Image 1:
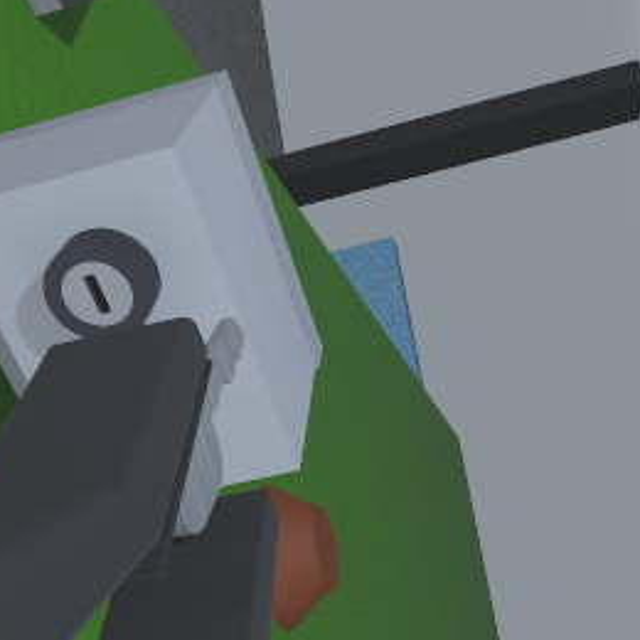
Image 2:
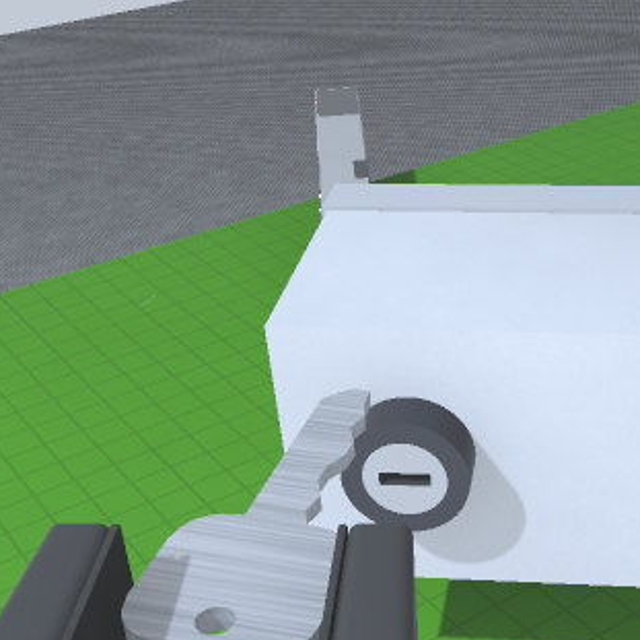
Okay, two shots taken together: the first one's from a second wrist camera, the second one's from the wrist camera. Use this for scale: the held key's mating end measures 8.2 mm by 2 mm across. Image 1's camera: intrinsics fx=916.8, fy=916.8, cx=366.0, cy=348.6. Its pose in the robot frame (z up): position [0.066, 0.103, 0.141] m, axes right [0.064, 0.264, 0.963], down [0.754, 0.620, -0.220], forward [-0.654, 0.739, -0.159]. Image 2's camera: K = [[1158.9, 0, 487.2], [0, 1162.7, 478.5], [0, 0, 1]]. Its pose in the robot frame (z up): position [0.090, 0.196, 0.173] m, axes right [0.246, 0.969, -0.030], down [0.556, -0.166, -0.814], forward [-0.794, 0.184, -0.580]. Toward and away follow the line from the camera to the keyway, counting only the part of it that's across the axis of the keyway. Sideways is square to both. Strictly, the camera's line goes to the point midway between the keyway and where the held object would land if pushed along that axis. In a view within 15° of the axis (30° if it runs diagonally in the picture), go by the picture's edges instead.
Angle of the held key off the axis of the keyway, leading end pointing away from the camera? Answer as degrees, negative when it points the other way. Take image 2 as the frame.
-3
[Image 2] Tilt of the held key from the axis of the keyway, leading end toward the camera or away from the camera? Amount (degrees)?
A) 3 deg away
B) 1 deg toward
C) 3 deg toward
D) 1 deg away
C
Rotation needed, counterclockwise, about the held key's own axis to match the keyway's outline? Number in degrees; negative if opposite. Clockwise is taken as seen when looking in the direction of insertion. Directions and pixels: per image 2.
2
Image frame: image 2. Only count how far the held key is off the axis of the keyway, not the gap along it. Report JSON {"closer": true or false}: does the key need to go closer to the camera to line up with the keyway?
{"closer": false}
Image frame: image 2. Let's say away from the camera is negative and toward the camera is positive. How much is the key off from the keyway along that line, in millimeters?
+32.7 mm
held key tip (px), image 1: [237, 334]
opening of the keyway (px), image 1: [97, 294]
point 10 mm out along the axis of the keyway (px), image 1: [82, 317]
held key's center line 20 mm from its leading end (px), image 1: [210, 384]
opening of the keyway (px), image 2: [404, 479]
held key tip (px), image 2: [361, 396]
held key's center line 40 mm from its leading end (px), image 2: [234, 604]
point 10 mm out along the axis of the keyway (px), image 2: [394, 516]
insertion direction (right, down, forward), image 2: [0.10, -0.58, 0.81]
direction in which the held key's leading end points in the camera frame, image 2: [0.23, -0.57, 0.79]
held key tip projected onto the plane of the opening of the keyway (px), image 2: [399, 291]
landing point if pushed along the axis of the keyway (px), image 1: [260, 261]
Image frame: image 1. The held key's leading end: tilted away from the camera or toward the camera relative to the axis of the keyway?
away
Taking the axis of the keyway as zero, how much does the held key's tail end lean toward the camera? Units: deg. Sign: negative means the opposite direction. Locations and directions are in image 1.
5
